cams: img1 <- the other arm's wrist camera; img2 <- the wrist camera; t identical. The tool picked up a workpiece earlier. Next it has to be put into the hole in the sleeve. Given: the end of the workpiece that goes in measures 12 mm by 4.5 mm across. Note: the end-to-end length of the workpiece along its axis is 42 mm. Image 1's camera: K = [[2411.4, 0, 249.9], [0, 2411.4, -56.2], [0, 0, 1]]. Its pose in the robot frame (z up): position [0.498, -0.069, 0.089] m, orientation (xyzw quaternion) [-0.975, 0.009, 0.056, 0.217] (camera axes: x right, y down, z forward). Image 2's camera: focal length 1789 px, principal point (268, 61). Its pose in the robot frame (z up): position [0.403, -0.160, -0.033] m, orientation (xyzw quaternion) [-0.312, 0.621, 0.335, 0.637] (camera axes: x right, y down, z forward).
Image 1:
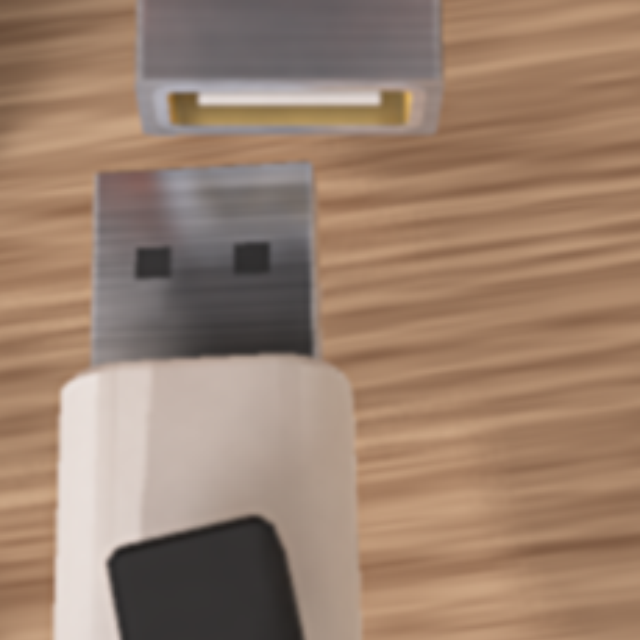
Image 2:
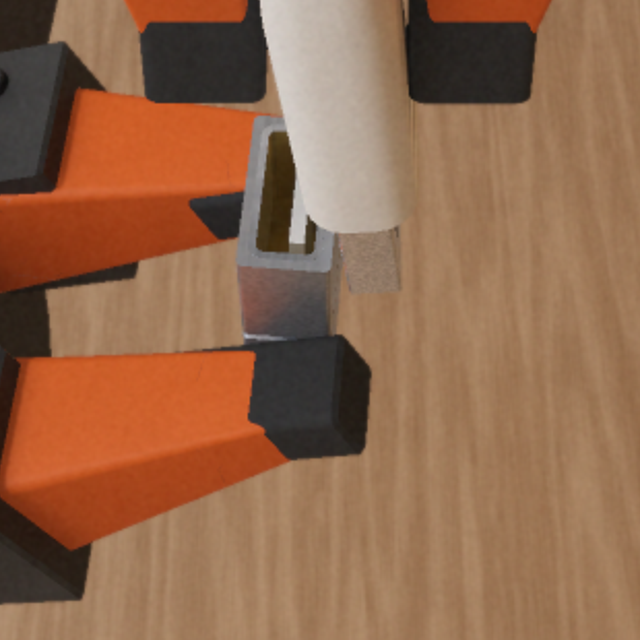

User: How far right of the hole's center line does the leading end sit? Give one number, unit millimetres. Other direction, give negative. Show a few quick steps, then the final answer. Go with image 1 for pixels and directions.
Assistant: Leading end at (207, 181), hole at (289, 108)
Gap along the axis ≈ 1.4 mm
Pushed straight in, it lands at (207, 158)
Its miss has a component of 81.5 px left
Scale that way ≈ 18.53 px/mm
Offset = 81.5 / 18.53 = 4.4 mm
=> -4.4
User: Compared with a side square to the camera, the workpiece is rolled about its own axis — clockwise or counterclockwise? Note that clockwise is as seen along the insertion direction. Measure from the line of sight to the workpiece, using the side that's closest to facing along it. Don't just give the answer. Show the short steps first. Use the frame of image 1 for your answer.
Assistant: Across its leading end, its midline runs from (99, 187) to (315, 175)
Square to the camera, that would run from (98, 182) to (315, 180)
So it's rolled about 6° counterclockwise
=> counterclockwise
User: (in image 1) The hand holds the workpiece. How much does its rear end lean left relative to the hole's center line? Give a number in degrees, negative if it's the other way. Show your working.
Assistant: Leading end at (207, 181)
10 mm back along its center line: (207, 352)
If it were straight, that would be at (204, 359)
The difference has a component of 3.2 px right
At about 18.76 px/mm, that's 3.2 / 18.76 = 0.2 mm
Its rear end leans asin(0.2 / 10) = 1° that way, so its leading end points left
=> -1
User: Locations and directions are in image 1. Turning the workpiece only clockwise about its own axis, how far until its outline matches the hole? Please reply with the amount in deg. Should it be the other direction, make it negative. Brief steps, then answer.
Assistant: Across its leading end, its midline runs from (99, 187) to (315, 175)
Matched to the hole, that would run from (98, 183) to (315, 179)
So it's rolled about 5° counterclockwise
=> 5
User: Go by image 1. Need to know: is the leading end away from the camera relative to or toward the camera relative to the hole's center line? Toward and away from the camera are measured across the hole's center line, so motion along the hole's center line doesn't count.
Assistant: away
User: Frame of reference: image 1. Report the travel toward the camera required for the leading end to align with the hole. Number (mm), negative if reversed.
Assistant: 7.9
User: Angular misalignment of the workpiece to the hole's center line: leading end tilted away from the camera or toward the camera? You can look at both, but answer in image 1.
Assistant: away
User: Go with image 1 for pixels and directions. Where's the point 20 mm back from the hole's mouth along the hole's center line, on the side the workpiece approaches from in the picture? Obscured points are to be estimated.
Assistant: (289, 490)
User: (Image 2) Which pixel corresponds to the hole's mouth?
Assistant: (291, 191)
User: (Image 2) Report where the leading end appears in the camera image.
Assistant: (375, 234)
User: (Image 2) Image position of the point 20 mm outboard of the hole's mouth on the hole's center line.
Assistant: (285, 61)
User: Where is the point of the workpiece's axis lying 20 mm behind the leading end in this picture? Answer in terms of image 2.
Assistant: (351, 100)
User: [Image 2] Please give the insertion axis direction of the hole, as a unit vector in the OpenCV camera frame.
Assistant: [0.03, 0.58, 0.81]
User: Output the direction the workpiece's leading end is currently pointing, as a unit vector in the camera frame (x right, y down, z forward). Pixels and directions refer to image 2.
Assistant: [0.14, 0.60, 0.79]
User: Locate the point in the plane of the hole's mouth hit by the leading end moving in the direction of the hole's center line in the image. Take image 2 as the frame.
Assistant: (374, 241)
